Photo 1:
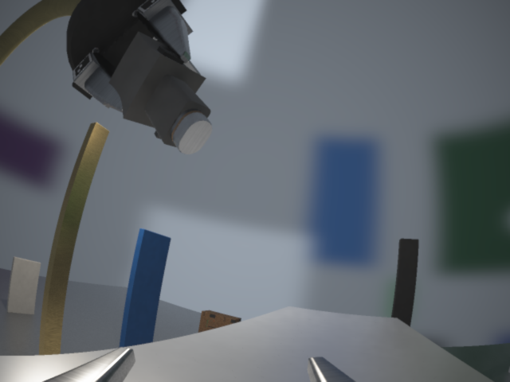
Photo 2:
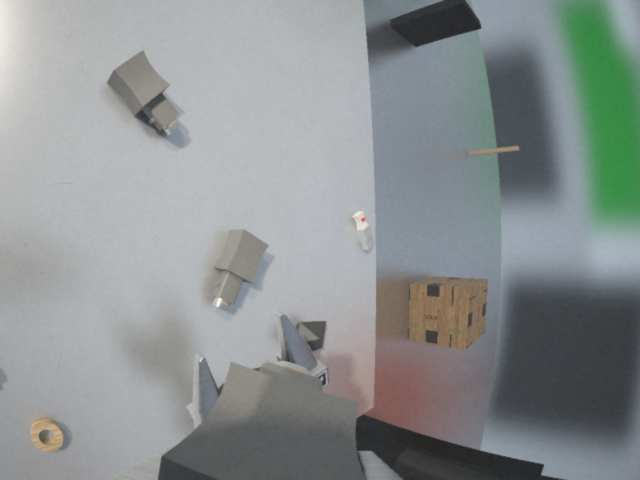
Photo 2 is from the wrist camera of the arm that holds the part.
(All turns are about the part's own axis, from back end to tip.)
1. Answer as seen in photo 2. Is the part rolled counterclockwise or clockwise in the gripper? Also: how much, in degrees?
18.6° clockwise
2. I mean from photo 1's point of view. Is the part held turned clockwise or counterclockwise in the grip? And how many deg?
18.6° counterclockwise
